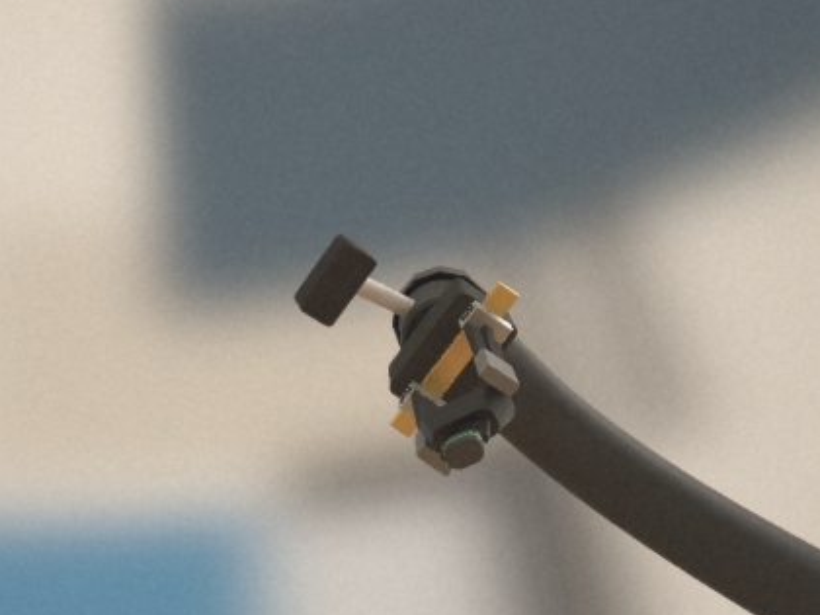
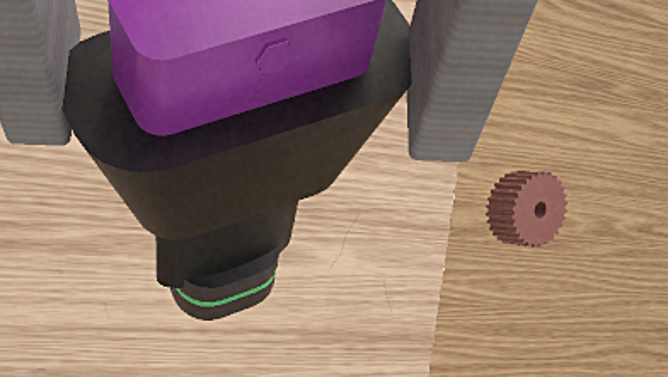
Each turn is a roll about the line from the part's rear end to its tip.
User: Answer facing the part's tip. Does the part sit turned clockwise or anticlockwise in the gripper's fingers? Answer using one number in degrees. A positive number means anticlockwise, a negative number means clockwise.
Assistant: -27
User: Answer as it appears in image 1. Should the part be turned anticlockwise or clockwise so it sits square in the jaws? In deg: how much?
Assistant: Anticlockwise, 27 deg
